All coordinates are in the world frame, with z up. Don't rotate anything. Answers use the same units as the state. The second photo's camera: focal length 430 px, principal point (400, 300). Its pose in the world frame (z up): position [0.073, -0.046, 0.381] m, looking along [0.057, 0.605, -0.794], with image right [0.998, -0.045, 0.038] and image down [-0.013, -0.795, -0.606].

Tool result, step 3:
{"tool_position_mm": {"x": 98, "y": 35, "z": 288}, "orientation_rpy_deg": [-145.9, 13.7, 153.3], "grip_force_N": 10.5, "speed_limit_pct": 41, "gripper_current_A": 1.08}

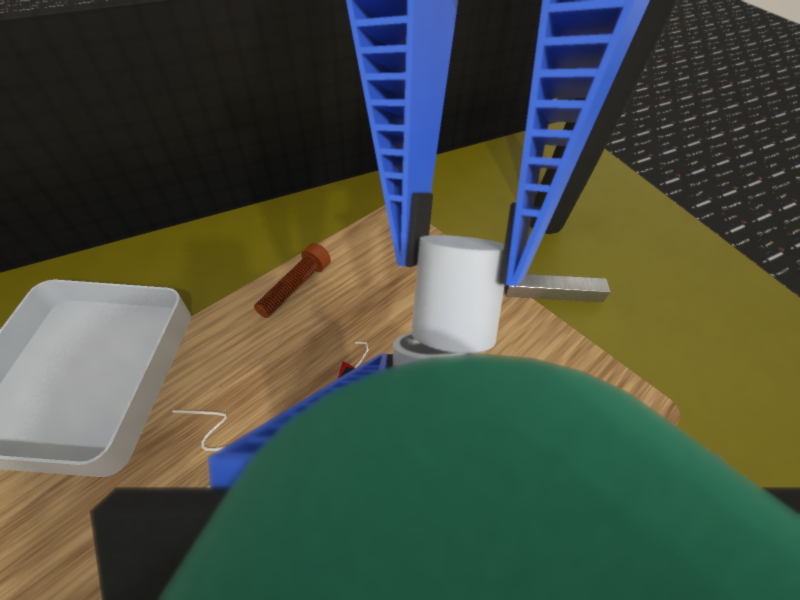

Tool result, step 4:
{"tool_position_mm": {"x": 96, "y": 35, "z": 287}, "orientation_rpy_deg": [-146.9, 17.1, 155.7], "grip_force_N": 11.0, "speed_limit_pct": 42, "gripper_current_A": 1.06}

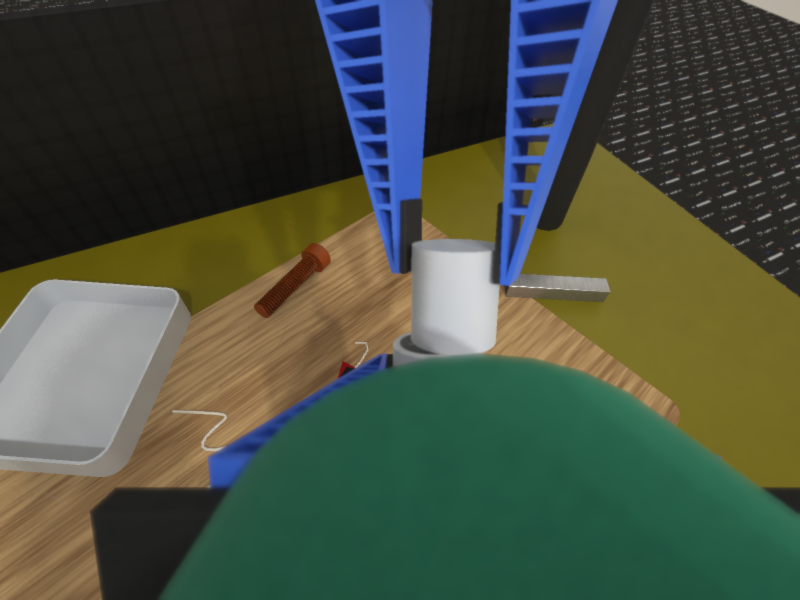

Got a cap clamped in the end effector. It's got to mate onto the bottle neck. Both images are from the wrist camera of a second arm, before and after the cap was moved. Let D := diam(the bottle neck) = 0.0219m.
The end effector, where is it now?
{"x": 96, "y": 35, "z": 287}
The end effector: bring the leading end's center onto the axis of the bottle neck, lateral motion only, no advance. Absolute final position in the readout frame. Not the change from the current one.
{"x": 89, "y": 33, "z": 288}
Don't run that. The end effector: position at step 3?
{"x": 98, "y": 35, "z": 288}
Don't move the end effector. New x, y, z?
{"x": 96, "y": 35, "z": 287}
